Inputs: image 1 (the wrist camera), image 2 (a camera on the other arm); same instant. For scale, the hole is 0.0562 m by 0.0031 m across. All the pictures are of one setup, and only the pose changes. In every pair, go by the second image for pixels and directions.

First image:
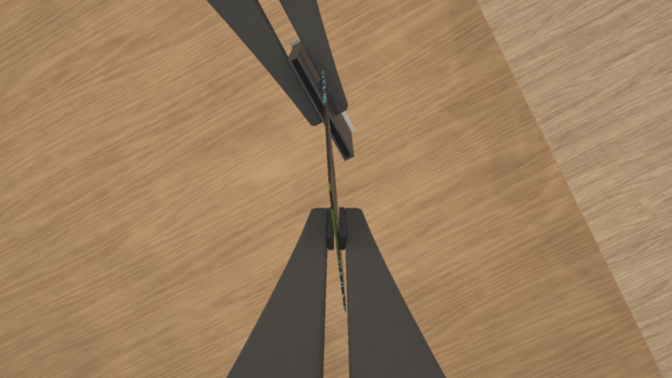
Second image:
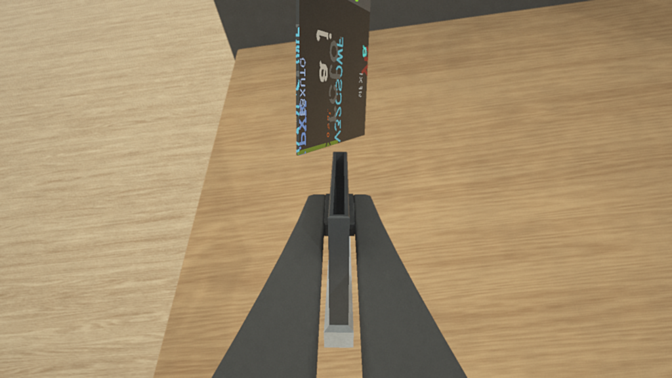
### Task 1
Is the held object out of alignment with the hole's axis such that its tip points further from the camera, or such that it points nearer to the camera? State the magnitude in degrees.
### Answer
8° nearer
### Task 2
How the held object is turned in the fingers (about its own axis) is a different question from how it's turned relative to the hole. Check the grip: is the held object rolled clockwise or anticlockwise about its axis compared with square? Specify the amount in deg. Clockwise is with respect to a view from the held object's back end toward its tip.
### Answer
5° anticlockwise
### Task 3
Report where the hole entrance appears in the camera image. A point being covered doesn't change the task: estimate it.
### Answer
(339, 177)

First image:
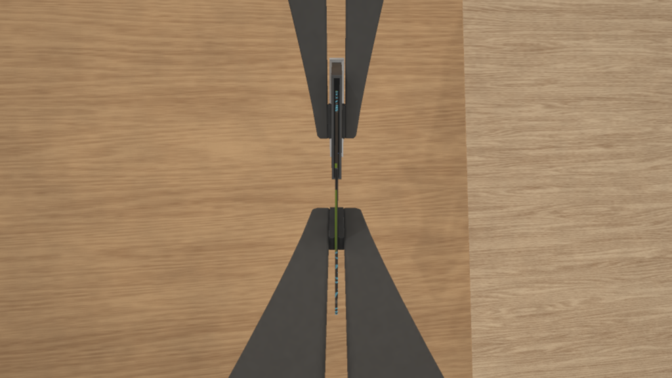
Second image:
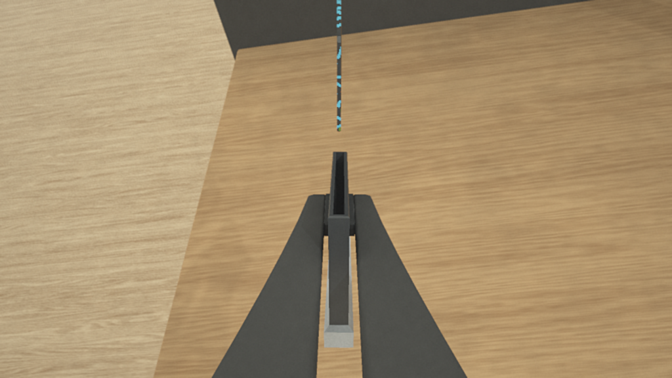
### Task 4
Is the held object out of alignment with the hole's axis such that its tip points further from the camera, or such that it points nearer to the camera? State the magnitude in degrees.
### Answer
0°
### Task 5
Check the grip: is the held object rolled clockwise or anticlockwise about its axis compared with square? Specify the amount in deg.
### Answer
0°
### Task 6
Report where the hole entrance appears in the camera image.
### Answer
(339, 177)

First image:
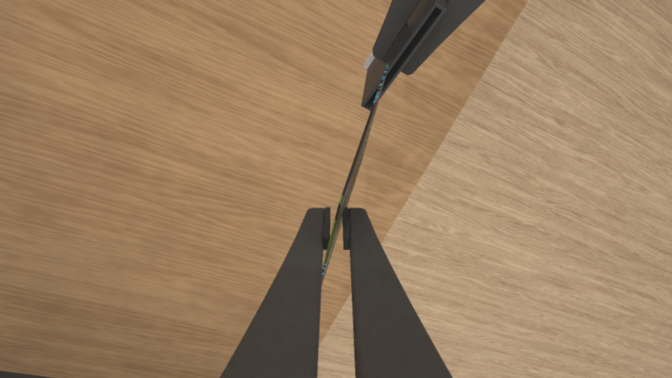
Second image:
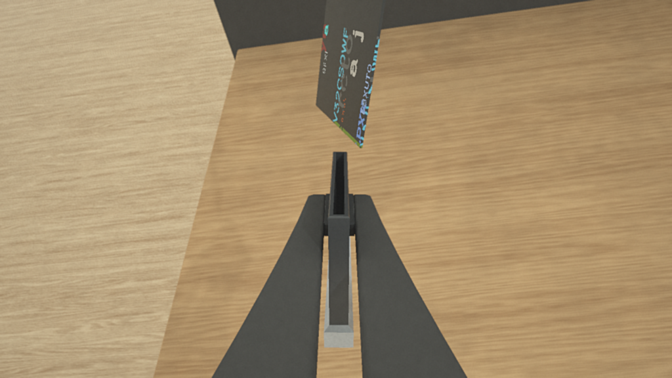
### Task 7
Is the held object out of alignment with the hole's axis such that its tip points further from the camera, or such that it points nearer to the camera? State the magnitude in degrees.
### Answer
2° further
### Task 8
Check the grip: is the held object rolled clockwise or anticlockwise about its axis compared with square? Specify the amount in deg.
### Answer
10° clockwise
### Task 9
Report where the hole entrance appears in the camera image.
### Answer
(339, 177)
